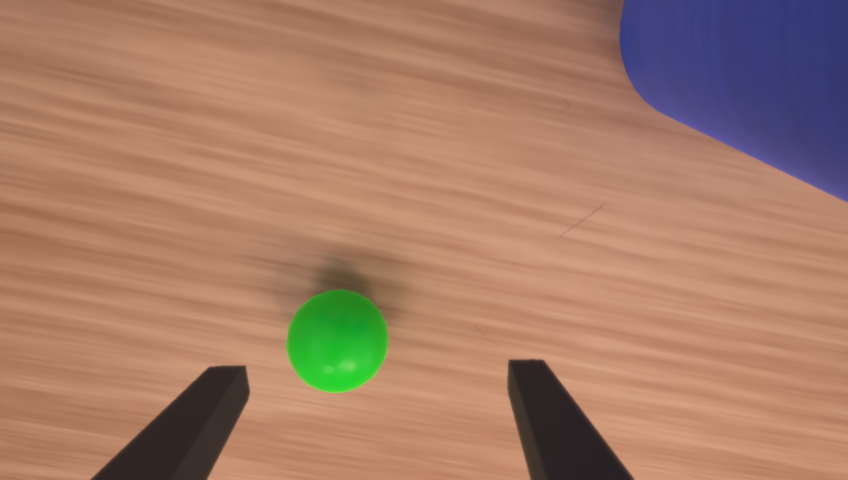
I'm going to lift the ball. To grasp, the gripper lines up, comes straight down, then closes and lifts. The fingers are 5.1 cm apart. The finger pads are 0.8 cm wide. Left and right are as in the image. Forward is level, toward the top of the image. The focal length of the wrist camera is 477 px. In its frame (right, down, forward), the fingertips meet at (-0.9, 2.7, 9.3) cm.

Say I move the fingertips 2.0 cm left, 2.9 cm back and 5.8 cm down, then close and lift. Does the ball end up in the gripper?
Yes

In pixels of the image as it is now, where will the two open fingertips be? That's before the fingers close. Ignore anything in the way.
(258, 347) and (412, 344)
